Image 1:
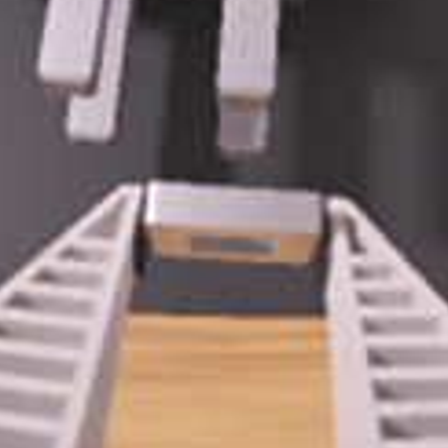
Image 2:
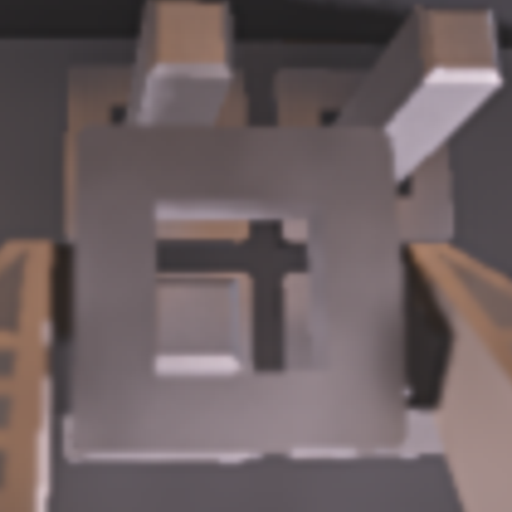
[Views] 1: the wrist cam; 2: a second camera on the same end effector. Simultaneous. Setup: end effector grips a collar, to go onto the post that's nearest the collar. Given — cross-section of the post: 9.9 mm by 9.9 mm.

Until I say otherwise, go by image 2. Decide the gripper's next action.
It's lined up and straight, so slide it straight on.
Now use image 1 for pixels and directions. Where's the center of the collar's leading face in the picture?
(234, 208)
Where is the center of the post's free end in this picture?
(244, 103)
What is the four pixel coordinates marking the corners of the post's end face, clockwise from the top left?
(224, 94), (266, 96), (264, 111), (224, 108)
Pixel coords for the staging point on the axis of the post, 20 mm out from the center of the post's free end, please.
(238, 206)
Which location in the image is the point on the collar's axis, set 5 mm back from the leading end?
(232, 235)
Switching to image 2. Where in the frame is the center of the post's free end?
(196, 320)
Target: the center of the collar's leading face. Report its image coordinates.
(230, 298)
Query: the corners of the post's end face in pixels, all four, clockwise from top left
(161, 285), (230, 286), (231, 355), (161, 355)
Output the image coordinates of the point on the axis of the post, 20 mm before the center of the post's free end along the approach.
(221, 288)
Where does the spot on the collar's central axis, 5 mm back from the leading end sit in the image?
(238, 289)
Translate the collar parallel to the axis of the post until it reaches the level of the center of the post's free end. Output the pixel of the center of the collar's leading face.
(202, 329)
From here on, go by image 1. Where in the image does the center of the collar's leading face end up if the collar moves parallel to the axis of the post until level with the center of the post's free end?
(241, 100)
